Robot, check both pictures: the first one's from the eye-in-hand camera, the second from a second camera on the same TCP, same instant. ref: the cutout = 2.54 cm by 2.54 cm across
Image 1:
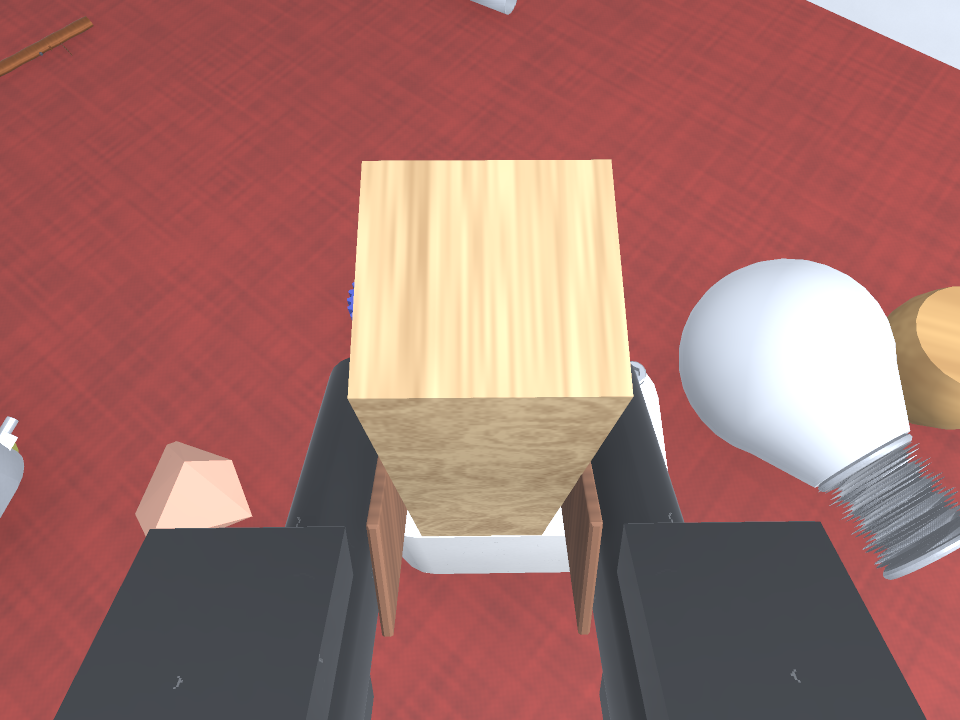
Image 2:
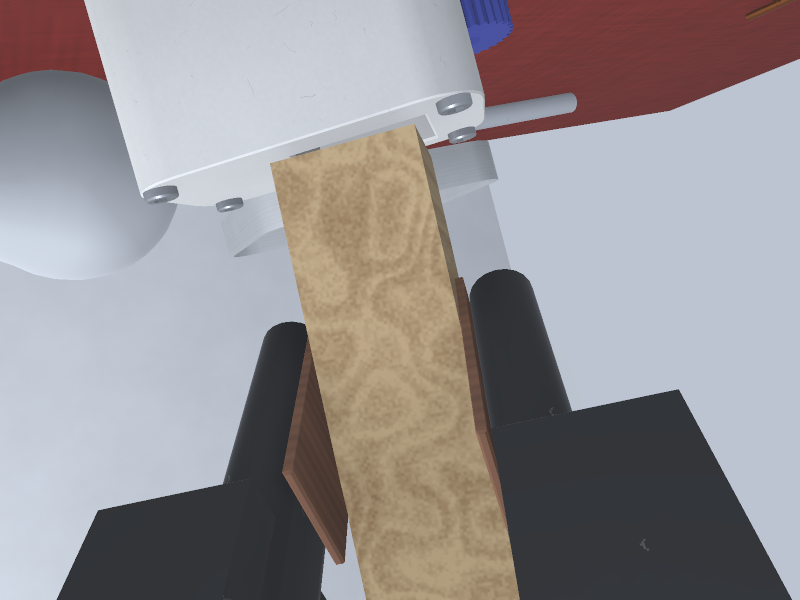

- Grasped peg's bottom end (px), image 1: [481, 476]
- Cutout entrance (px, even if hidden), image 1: [475, 432]
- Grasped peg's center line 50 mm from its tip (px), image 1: [483, 406]
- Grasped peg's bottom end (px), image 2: [357, 159]
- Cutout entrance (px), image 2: [370, 146]
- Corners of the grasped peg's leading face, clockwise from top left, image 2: [269, 163], [414, 123], [431, 157], [313, 188]
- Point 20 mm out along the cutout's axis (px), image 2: [396, 242]
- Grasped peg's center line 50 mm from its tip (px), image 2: [417, 427]
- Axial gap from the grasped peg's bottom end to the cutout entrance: 3.9 mm
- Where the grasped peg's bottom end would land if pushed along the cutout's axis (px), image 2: [352, 139]
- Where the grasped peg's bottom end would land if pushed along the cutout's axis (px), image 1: [481, 481]
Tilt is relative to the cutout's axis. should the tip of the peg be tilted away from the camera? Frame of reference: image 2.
no
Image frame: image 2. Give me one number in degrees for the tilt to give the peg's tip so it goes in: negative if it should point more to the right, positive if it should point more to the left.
+3°
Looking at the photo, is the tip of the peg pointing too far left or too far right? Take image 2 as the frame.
It's pointing too far right.
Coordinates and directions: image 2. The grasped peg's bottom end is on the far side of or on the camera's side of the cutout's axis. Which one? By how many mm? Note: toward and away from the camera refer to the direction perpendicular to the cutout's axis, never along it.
Camera's side, 11.2 mm
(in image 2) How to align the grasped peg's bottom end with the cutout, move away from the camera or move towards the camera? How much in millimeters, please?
Away, 11.2 mm
